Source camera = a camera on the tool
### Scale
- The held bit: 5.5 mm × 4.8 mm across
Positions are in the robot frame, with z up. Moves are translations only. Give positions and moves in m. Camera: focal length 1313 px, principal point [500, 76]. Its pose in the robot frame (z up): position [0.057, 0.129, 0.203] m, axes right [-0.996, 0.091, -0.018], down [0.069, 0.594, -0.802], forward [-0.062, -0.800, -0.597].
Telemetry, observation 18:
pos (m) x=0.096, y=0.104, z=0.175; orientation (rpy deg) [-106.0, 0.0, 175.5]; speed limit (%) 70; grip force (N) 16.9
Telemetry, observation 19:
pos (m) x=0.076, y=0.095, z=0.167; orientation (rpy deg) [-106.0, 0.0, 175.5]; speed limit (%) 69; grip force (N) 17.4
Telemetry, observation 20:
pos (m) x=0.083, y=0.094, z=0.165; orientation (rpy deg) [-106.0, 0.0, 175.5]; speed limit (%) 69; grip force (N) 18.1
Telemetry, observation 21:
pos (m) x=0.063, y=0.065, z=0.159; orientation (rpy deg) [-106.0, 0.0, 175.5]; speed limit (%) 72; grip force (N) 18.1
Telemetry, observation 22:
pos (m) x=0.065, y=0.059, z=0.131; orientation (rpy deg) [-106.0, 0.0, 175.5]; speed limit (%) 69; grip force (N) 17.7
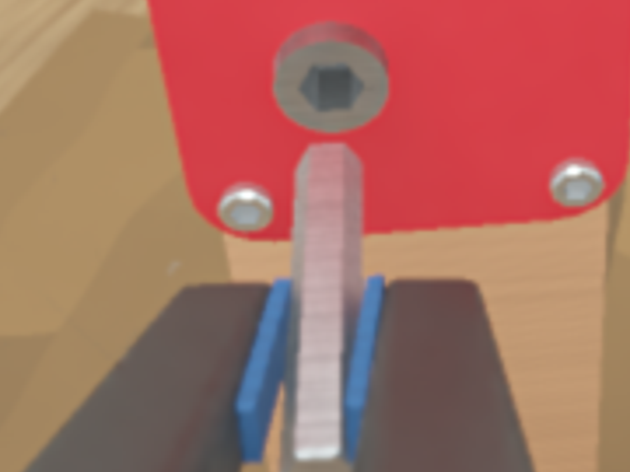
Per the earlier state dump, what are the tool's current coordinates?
x=0.065, y=0.059, z=0.131
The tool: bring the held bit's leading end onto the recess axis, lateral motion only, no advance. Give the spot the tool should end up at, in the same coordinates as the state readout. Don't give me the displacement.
x=0.065, y=0.059, z=0.131
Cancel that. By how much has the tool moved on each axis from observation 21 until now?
x=0.002, y=-0.006, z=-0.028
